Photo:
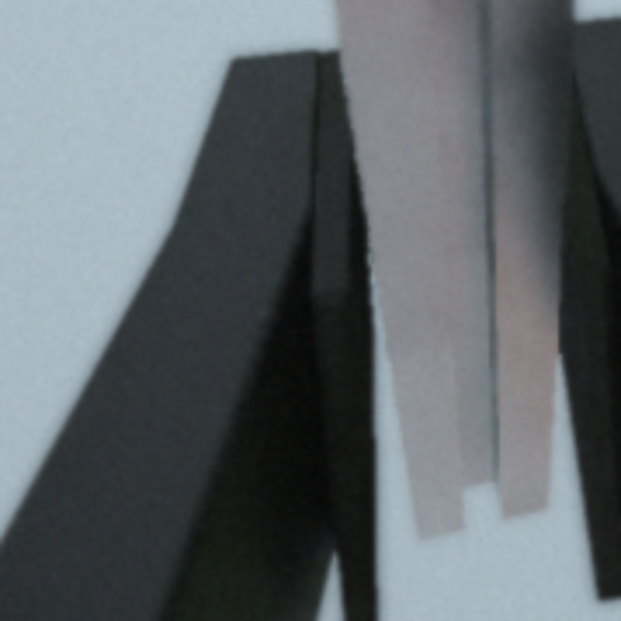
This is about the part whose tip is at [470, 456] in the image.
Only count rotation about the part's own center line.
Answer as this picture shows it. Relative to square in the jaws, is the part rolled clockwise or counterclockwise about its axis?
counterclockwise
